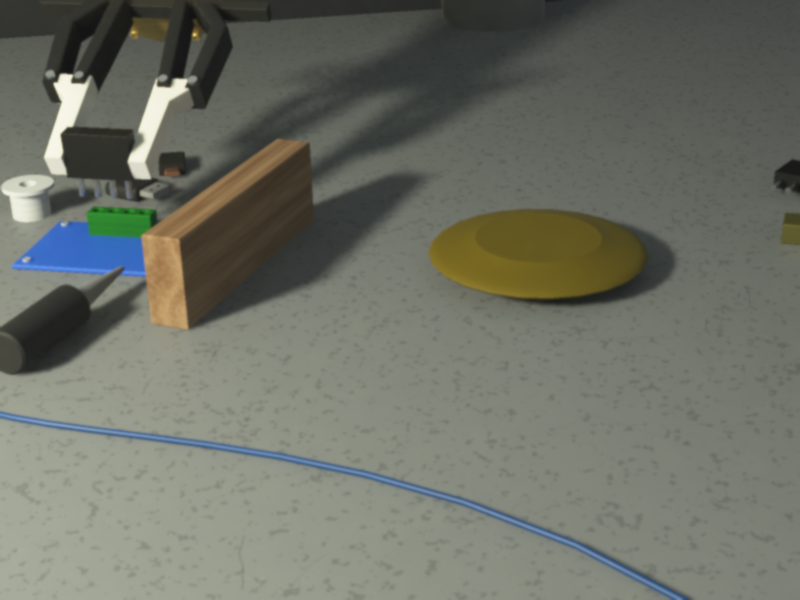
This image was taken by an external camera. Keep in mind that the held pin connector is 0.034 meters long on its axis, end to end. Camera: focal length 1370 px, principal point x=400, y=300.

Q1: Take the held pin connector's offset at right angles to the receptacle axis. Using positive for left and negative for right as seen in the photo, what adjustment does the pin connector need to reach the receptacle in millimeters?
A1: -6.1 mm
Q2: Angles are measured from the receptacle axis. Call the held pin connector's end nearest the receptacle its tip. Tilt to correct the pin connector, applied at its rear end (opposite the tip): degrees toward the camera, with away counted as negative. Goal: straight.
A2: -5°
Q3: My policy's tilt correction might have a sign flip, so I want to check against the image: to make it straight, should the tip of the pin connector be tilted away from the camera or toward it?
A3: The tip should be tilted toward the camera.
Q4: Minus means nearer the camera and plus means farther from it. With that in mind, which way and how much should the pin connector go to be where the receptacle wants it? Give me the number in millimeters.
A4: +6.5 mm
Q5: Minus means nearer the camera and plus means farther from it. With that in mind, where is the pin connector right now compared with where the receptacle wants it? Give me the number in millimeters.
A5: -6.5 mm
